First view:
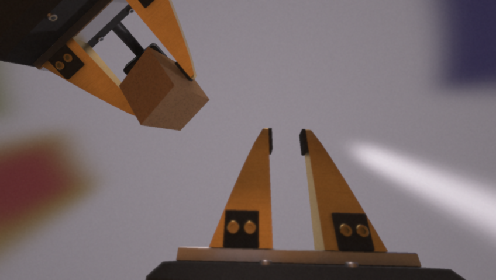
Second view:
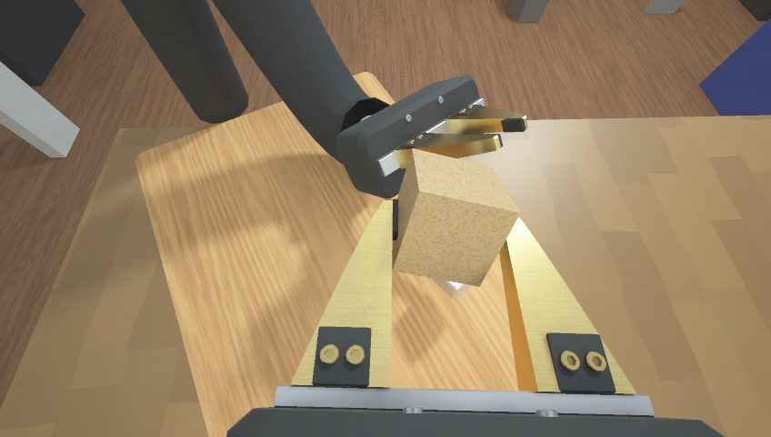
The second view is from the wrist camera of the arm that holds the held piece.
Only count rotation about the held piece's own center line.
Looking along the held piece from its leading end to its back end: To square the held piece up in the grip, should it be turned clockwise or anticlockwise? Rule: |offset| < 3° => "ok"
Clockwise
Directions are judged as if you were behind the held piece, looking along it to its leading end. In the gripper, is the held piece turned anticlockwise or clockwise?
Clockwise
